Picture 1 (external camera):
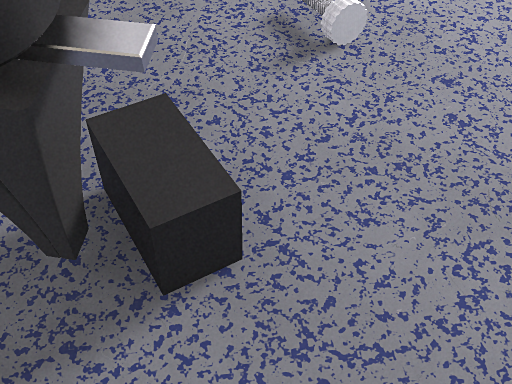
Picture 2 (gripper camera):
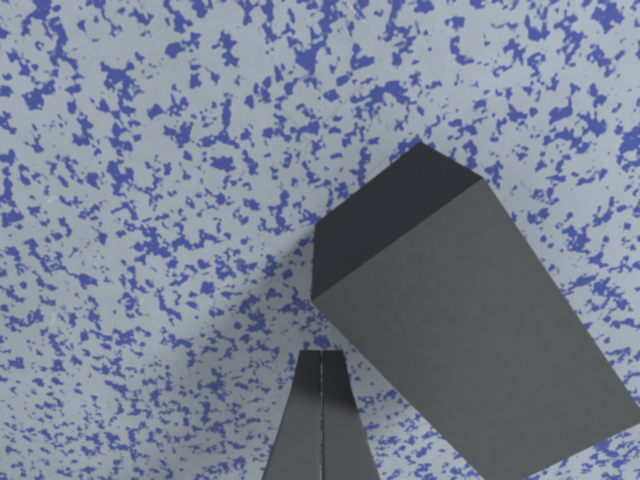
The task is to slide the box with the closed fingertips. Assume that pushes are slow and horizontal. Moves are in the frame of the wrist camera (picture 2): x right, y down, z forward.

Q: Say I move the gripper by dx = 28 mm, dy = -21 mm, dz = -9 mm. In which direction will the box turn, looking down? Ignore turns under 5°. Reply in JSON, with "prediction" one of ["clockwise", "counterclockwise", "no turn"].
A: {"prediction": "no turn"}

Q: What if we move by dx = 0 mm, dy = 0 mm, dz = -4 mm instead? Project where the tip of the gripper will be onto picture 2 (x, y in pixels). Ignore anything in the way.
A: (321, 369)
